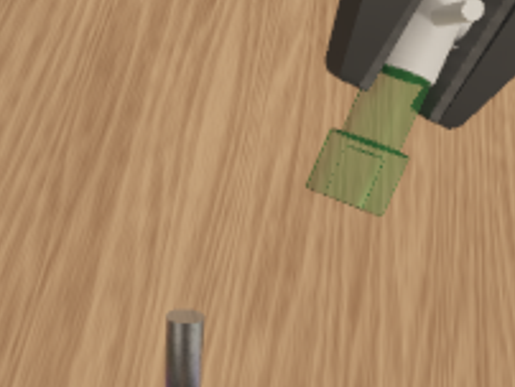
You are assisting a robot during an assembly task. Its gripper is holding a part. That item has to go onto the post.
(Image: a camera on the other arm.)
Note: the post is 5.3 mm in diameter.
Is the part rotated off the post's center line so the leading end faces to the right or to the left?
left
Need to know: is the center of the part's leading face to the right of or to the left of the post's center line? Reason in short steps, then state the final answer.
Leading end at (342, 202), post at (185, 316)
Gap along the axis ≈ 13.6 mm
Pushed straight on, it lands at (333, 291)
Its miss has a component of 146.3 px to the right
Scale that way ≈ 7.17 px/mm
Offset = 146.3 / 7.17 = 20.4 mm
Answer: right
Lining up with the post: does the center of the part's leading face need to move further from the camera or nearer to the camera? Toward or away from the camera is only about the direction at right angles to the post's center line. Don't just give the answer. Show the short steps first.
Leading end at (342, 202), post at (185, 316)
Gap along the axis ≈ 13.6 mm
Pushed straight on, it lands at (333, 291)
Its miss has a component of 36.9 px further from the camera
Scale that way ≈ 2.53 px/mm
Offset = 36.9 / 2.53 = 14.6 mm
Answer: nearer
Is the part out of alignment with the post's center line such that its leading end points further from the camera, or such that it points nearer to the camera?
nearer
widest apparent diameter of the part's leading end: 83 px
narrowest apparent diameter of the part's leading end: 1 px
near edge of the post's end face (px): (182, 323)
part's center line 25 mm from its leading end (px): (418, 34)
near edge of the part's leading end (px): (349, 205)
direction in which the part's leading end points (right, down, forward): [-0.36, 0.92, 0.17]
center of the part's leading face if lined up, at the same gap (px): (188, 219)
